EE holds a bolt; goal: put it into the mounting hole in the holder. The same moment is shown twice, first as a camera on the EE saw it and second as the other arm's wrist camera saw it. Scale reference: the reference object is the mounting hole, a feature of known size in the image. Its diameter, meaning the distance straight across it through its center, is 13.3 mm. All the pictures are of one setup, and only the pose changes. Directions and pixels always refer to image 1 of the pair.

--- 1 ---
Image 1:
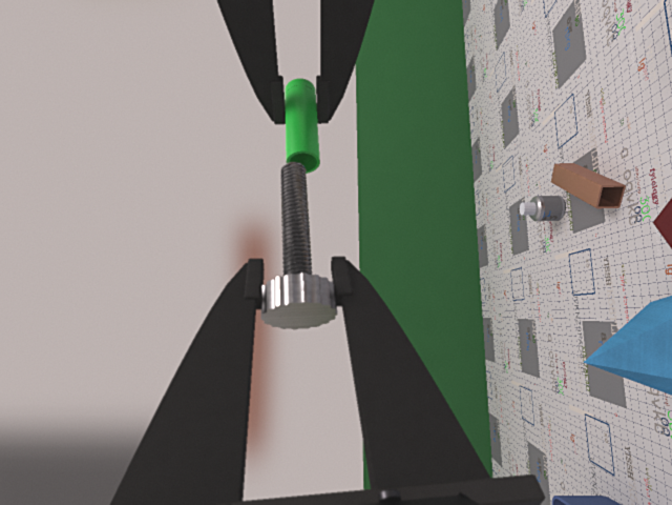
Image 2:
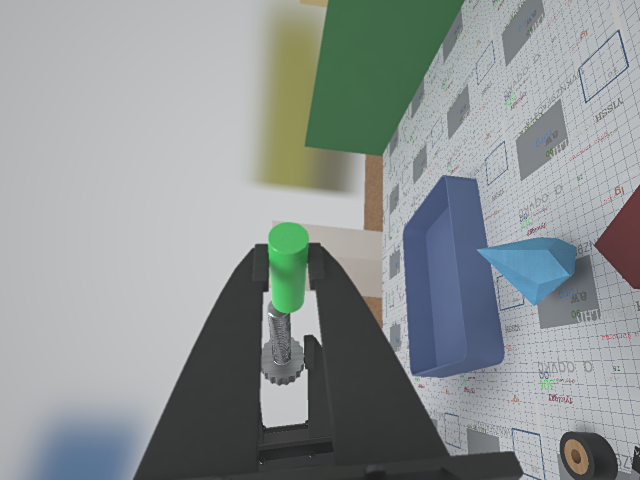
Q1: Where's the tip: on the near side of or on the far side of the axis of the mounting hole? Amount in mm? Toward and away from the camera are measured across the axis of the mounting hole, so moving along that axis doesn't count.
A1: 1.7 mm to the near side

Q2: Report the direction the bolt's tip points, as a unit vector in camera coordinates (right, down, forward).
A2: [-0.09, -0.87, 0.49]

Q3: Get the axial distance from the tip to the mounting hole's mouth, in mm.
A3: 5.7

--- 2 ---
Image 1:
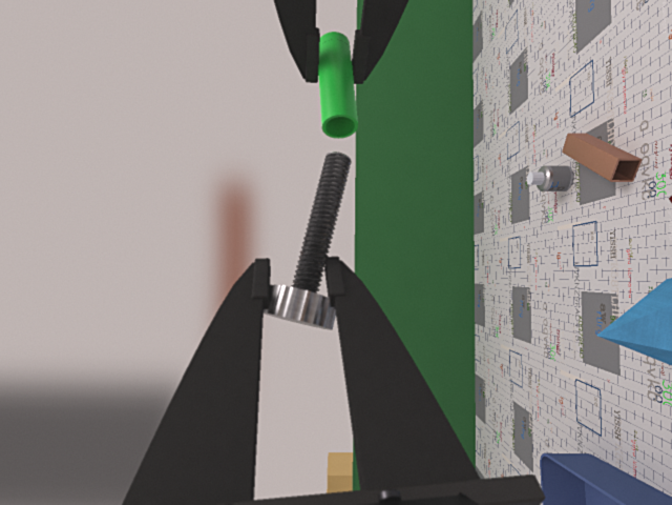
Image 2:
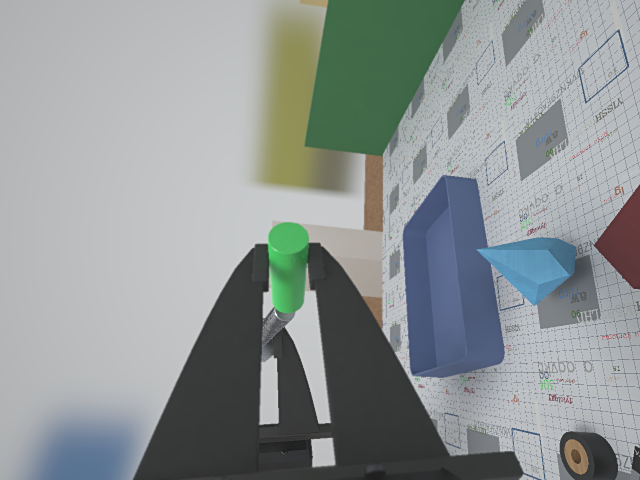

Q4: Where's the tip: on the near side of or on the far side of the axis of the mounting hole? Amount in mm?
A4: 1.3 mm to the far side

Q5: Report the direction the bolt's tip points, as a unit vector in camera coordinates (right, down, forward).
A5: [0.23, -0.95, 0.23]

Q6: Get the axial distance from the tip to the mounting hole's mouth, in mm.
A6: 15.4

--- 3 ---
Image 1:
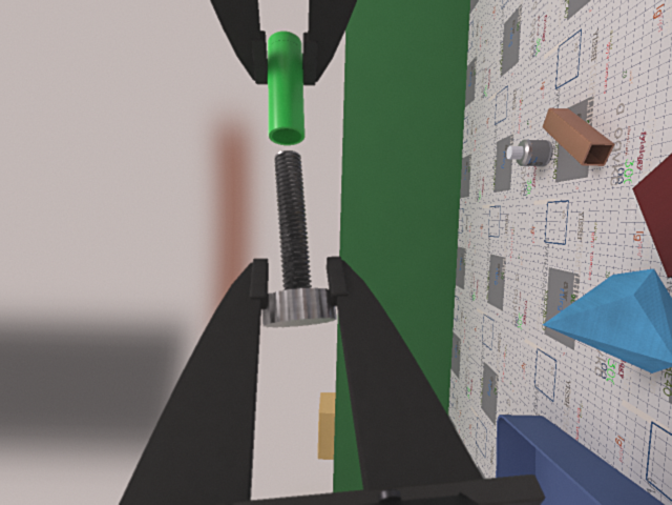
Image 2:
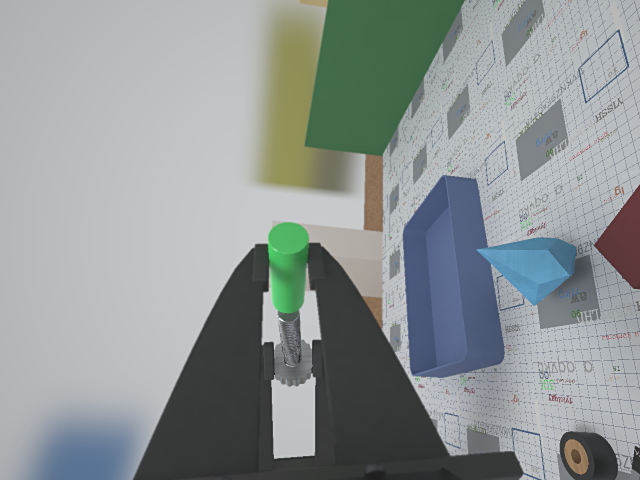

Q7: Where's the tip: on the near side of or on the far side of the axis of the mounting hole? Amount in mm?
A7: 2.0 mm to the near side

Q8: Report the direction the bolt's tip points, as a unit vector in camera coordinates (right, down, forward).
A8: [-0.10, -0.96, 0.26]

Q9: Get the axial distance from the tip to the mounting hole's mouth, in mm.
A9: 10.8

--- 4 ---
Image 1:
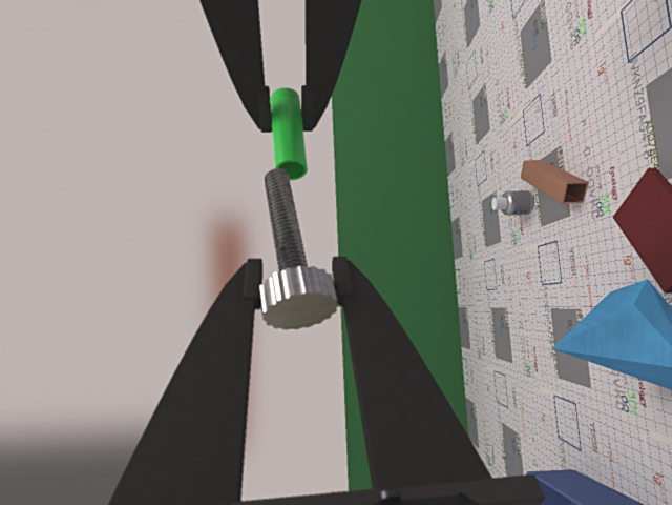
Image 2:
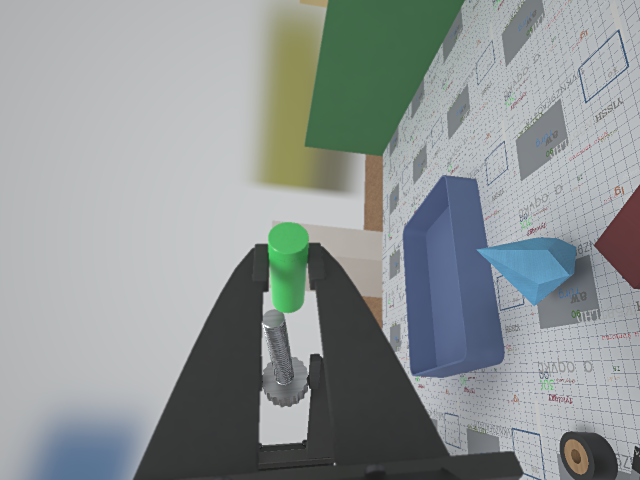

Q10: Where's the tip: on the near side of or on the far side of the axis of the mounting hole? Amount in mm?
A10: 6.3 mm to the near side

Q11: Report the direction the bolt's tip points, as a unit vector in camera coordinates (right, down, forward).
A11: [-0.21, -0.80, 0.56]

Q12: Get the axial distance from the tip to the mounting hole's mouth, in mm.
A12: 8.5

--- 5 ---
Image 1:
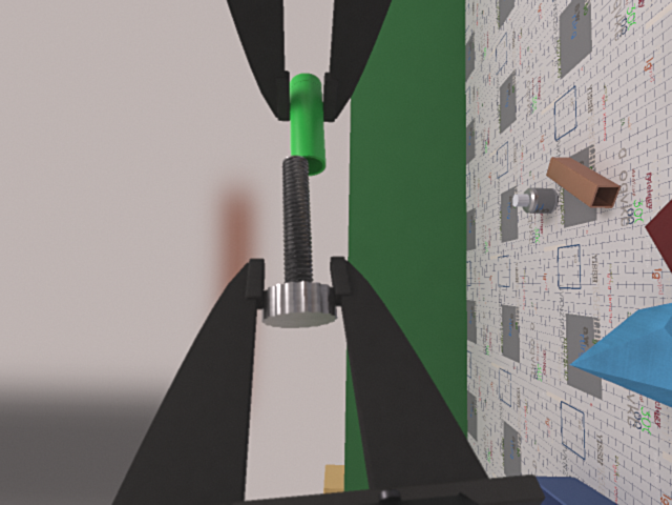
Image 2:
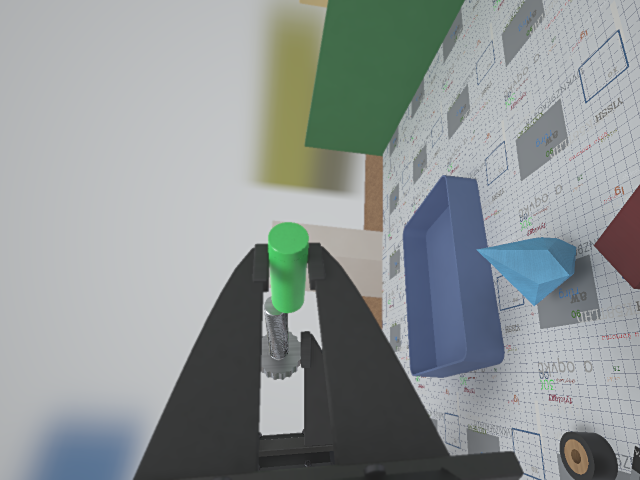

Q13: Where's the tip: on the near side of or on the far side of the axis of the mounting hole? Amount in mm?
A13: 3.5 mm to the near side

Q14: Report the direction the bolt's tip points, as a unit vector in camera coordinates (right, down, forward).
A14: [-0.06, -0.93, 0.37]

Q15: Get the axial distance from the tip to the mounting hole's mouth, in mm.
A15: 0.3

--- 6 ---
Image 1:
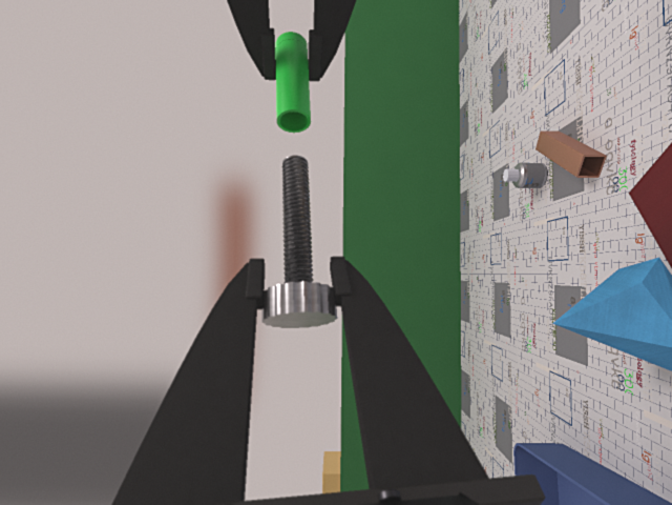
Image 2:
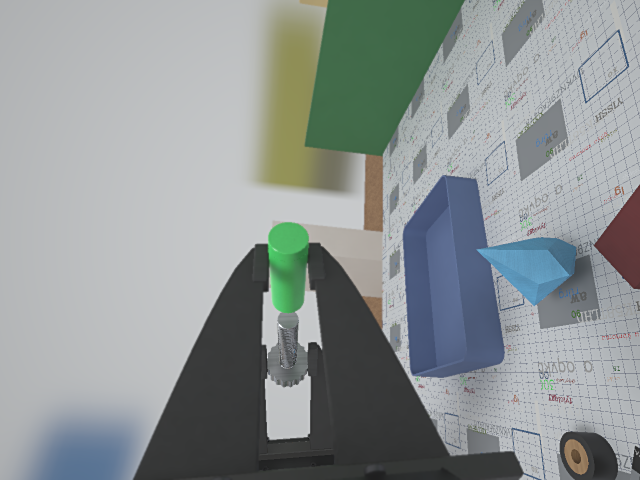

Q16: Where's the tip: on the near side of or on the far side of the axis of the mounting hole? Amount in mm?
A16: 0.0 mm

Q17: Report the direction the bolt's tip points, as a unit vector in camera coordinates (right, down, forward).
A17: [-0.06, -0.93, 0.37]

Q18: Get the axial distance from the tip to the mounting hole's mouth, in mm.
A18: 22.8
